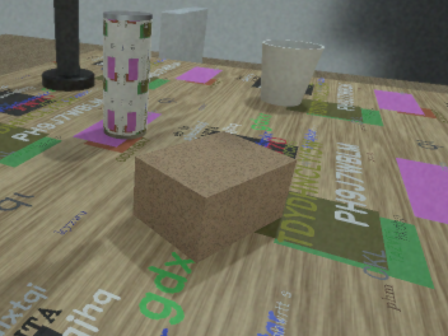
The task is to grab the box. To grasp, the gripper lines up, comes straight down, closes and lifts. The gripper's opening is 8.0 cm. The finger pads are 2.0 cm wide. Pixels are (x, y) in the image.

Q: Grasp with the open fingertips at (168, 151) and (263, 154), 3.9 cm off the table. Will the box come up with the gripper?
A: No
